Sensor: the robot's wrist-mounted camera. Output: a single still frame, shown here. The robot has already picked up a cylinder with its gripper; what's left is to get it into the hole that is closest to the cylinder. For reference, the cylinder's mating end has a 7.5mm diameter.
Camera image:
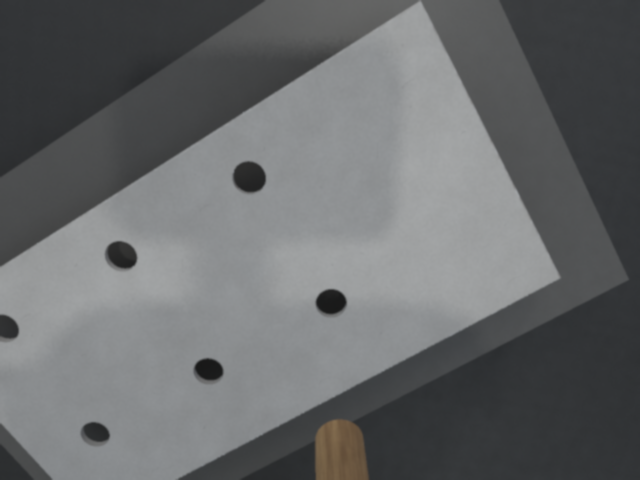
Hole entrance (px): (331, 303)
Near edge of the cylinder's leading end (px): (338, 419)
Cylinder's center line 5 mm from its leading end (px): (340, 462)
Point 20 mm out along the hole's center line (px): (333, 343)
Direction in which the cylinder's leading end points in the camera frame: [-0.02, -0.31, 0.95]
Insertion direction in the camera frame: [-0.01, -0.31, 0.95]
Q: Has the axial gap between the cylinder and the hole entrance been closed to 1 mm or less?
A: No
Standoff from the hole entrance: 51.3 mm
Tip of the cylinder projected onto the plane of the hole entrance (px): (331, 303)
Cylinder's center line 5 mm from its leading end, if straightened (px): (340, 461)
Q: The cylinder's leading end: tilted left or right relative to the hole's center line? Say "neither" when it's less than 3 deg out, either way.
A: neither
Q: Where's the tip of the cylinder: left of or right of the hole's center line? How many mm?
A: 0.0 mm
